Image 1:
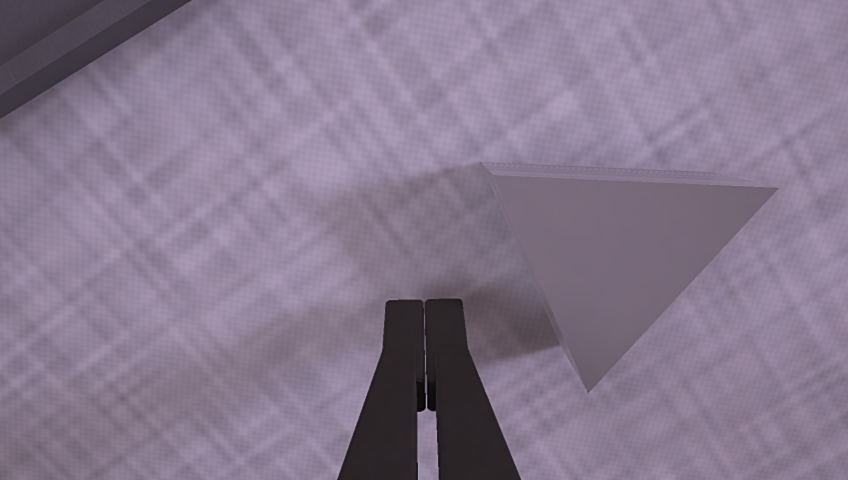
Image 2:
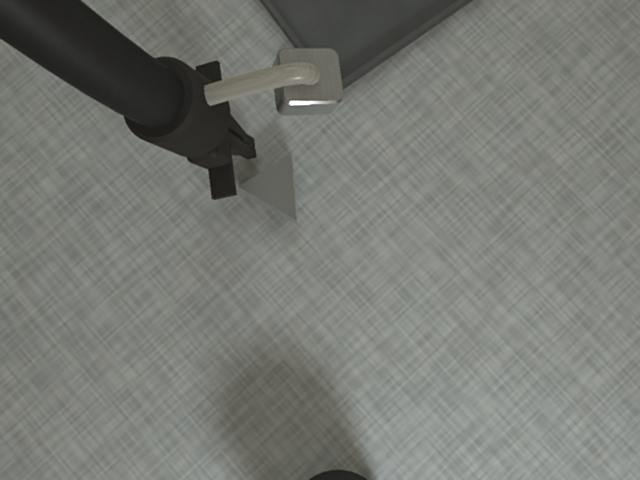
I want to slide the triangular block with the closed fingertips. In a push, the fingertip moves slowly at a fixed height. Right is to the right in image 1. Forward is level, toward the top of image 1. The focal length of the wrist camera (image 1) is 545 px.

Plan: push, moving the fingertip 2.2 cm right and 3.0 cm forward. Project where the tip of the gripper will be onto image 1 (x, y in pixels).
(523, 189)

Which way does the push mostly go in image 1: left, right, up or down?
up

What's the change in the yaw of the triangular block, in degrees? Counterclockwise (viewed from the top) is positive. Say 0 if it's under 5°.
-29
